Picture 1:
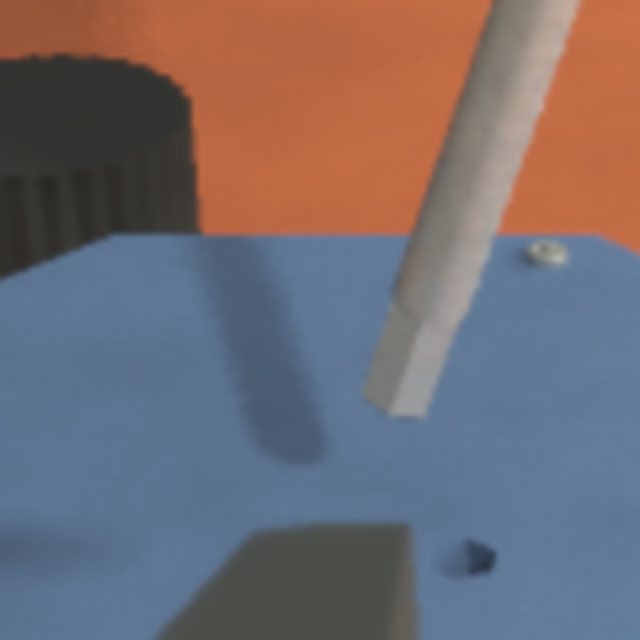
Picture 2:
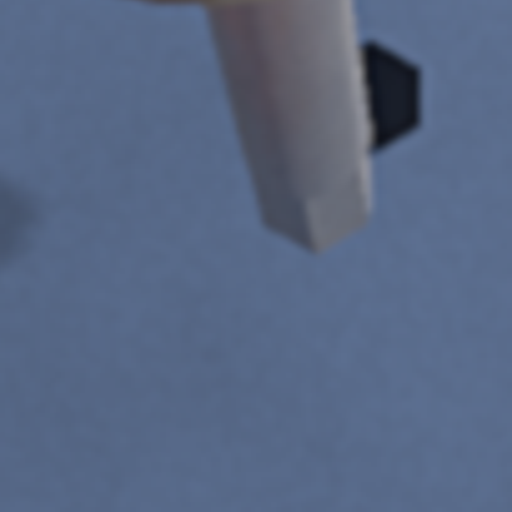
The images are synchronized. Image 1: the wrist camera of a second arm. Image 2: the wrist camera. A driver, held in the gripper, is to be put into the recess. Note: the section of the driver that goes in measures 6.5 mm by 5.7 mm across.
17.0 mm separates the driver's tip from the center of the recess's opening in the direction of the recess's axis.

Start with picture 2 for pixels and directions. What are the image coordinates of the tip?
(316,197)
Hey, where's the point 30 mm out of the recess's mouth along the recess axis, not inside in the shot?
(268,83)
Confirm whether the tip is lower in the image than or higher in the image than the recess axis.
lower
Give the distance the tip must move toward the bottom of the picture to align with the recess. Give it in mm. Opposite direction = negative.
-5.6
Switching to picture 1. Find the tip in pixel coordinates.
(393,401)
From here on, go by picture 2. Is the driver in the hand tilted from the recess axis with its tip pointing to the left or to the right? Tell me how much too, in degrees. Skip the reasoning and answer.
7 deg left
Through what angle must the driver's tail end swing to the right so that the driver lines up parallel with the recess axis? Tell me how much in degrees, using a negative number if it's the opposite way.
-7
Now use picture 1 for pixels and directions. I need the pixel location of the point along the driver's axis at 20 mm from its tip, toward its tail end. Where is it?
(465,197)
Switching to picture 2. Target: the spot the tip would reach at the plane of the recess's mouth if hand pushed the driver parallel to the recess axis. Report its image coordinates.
(370,194)
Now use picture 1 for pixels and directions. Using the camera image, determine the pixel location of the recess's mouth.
(461,559)
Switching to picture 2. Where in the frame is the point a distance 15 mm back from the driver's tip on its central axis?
(297,102)
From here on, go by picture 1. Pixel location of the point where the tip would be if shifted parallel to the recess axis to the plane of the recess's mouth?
(400,571)
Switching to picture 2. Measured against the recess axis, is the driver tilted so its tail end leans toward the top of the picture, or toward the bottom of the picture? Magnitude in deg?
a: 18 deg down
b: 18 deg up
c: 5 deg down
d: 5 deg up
b
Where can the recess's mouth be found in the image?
(371,97)
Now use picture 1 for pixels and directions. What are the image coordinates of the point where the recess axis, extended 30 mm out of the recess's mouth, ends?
(451,252)
